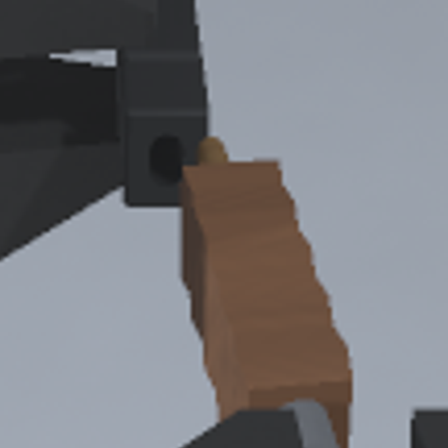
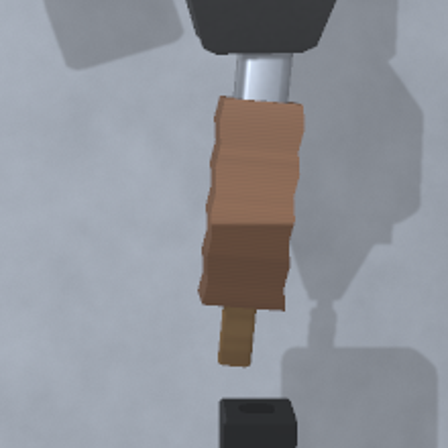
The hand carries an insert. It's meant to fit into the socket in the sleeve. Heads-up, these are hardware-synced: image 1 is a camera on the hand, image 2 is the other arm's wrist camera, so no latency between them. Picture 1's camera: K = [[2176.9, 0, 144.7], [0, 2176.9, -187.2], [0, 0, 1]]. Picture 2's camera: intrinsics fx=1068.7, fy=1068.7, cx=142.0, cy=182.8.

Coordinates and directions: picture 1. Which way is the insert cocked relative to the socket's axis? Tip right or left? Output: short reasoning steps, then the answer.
Tip at (210, 158)
20 mm back along its center line: (267, 340)
If it were straight, that would be at (231, 318)
The difference has a component of 33.1 px right
At about 16.29 px/mm, that's 33.1 / 16.29 = 2.0 mm
Its tail end leans asin(2.0 / 20) = 6° that way, so its tip points left
Final answer: Left

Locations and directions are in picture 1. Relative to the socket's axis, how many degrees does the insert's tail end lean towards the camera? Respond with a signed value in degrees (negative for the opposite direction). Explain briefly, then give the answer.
If it were straight, the insert would be seen about 29° from end-on
It's seen about 35° from end-on
Its tail end leans 35 - 29 = 6° away from the camera, so its tip points towards the camera
Final answer: -6

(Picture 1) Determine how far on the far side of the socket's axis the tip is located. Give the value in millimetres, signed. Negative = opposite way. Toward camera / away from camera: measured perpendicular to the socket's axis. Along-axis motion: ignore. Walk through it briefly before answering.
Picture 1: tip at (210, 158), socket at (166, 161)
Picture 2: tip at (234, 364), socket at (257, 408)
Let g be the gap along the axis, d the offset away from picture 1's camera, and s the offset to the right in picture 1
s ≈ 3.1 mm
In picture 1 it looks 0.1 mm out along the axis: 0.49 g + 0.87 d - 0.02 s = 0.1
In picture 2 it looks 4.7 mm out along the axis: 0.9 g + 0.1 d + 0.42 s = 4.7
Solving: g = 4.0 mm, d = -2.1 mm
Final answer: -2.1

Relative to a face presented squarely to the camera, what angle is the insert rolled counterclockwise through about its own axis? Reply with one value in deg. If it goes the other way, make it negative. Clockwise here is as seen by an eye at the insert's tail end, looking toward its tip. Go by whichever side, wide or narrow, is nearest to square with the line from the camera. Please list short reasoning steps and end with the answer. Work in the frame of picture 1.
Across its tip, its midline runs from (196, 159) to (224, 157)
Square to the camera, that would run from (197, 162) to (223, 154)
So it's rolled about 16° clockwise
Final answer: -16
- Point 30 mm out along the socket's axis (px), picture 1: (189, 411)
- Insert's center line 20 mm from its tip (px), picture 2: (252, 184)
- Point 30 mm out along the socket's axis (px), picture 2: (265, 136)
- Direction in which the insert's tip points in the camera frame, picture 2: [-0.09, 0.99, 0.12]
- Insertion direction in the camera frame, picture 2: [0.00, 0.97, 0.24]
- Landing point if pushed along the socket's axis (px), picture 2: (233, 397)
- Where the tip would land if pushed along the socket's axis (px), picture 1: (206, 131)
